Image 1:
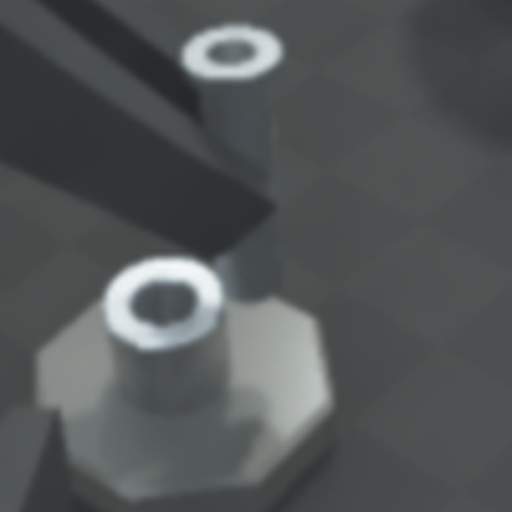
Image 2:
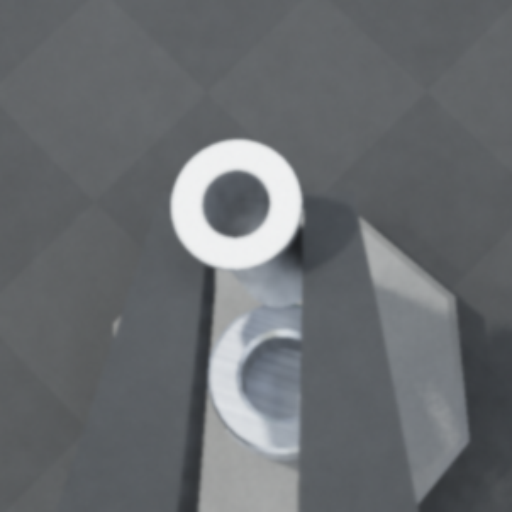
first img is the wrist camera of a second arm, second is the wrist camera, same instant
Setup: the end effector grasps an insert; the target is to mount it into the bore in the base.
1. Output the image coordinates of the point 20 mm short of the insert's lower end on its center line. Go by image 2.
(254, 230)

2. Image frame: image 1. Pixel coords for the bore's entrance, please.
(163, 300)

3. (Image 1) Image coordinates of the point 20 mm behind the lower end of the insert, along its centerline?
(238, 143)

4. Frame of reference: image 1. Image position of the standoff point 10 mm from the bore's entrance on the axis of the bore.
(154, 237)

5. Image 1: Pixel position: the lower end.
(249, 283)

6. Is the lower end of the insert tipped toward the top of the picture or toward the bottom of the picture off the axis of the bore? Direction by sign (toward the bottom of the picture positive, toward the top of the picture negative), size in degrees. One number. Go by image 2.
0

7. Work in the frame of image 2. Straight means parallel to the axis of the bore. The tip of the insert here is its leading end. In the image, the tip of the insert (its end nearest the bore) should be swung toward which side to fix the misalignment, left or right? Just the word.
left

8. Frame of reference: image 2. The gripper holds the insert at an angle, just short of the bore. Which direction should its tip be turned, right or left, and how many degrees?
Left, 5 degrees

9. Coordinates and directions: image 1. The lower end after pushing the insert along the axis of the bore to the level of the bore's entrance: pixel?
(250, 292)

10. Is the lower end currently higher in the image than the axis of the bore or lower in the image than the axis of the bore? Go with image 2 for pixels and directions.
higher

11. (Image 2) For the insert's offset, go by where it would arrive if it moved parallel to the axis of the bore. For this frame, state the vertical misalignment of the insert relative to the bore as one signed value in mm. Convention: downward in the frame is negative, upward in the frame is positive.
+11 mm

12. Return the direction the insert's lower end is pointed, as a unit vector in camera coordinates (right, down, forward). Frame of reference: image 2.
[0.09, 0.28, 0.96]

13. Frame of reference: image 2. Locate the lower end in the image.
(279, 267)

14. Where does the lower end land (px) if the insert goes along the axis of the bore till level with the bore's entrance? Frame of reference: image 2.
(279, 270)

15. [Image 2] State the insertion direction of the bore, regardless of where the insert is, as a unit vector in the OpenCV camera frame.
[0.00, 0.27, 0.96]

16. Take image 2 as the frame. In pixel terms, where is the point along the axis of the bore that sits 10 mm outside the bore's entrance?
(279, 365)

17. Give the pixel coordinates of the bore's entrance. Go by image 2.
(281, 376)

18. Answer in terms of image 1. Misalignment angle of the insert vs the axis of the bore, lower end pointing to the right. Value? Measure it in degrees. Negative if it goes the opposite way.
-1
